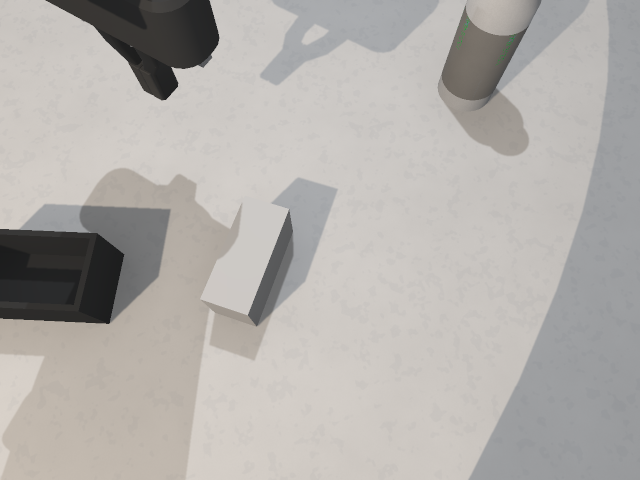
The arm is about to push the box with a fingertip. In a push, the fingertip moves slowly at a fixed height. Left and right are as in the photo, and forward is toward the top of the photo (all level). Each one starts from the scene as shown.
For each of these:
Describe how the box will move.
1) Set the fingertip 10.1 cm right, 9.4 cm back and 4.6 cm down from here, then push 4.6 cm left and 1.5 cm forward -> It slides, and turns counterclockwise by about 45° (seen from above).
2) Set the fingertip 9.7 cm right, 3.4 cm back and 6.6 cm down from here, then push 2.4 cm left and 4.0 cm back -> It slides along with almost no turn.
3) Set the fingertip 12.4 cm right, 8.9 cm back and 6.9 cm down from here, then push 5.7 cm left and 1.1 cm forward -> It slides, and turns counterclockwise by about 35° (seen from above).
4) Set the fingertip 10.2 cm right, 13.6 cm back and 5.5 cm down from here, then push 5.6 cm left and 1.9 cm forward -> It slides, and turns clockwise by about 40° (seen from above).
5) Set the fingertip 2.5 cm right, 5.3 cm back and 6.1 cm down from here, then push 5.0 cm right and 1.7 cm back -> It slides, and turns clockwise by about 35° (seen from above).
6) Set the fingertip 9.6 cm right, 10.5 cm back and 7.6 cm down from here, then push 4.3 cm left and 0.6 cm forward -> It slides, and turns counterclockwise by about 45° (seen from above).
